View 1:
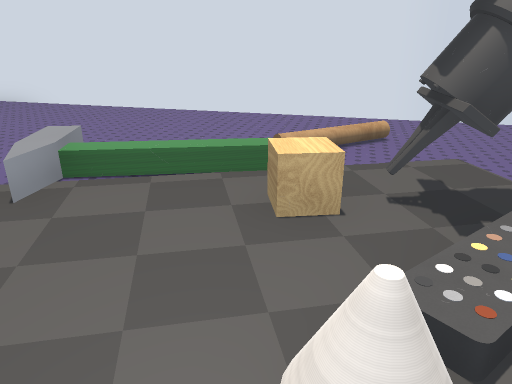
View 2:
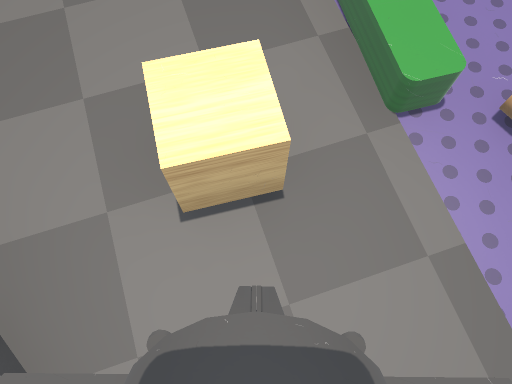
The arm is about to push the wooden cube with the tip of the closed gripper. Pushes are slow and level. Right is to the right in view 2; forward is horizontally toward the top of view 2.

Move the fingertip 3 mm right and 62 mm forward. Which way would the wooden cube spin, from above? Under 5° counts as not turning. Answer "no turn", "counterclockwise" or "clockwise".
counterclockwise

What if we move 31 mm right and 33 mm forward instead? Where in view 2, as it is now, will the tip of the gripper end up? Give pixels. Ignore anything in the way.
[340, 198]

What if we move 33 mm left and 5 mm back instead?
[157, 307]
